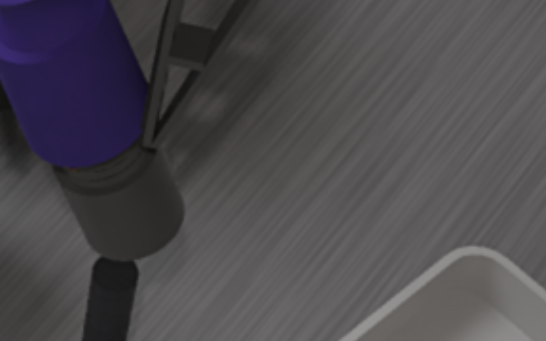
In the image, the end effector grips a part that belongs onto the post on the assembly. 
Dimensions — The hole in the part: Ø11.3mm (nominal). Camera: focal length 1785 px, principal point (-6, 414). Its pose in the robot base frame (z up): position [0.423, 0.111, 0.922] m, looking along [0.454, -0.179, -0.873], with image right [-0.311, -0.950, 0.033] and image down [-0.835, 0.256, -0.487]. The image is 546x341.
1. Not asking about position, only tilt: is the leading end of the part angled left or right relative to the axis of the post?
Right
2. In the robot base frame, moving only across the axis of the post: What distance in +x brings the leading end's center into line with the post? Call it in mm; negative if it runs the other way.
3.0
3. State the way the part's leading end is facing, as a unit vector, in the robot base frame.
[-0.13, -0.32, -0.94]
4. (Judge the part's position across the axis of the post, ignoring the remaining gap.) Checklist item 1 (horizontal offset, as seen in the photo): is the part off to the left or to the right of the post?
Right
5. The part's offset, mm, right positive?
2.0 mm
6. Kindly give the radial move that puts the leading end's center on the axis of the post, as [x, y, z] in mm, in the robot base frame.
[3.0, 0.7, 0.0]
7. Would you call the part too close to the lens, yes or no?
Yes
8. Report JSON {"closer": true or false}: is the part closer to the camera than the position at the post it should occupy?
{"closer": true}
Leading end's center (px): (134, 218)
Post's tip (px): (115, 272)
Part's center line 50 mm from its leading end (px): (65, 63)
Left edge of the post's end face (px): (92, 268)
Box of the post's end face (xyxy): [91, 252, 138, 292]
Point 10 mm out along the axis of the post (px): (119, 246)
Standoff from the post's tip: 24.4 mm
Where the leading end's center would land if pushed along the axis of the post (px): (123, 282)
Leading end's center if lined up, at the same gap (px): (126, 207)
